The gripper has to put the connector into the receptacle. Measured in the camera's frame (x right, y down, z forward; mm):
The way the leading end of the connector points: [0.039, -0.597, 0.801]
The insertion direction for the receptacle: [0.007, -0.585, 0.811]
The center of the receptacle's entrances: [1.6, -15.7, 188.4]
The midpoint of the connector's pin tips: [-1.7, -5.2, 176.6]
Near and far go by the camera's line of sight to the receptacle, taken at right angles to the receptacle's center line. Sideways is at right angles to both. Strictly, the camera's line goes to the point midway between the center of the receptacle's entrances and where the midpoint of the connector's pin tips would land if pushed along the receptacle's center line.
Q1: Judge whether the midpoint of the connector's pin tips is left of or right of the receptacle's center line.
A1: left

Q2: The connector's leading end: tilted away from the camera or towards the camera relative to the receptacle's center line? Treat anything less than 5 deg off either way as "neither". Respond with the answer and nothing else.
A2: neither

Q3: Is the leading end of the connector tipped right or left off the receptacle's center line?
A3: right

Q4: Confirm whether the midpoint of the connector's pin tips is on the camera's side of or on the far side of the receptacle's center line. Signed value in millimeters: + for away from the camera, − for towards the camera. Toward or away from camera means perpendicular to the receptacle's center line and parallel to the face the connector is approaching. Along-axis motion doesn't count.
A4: +1.7
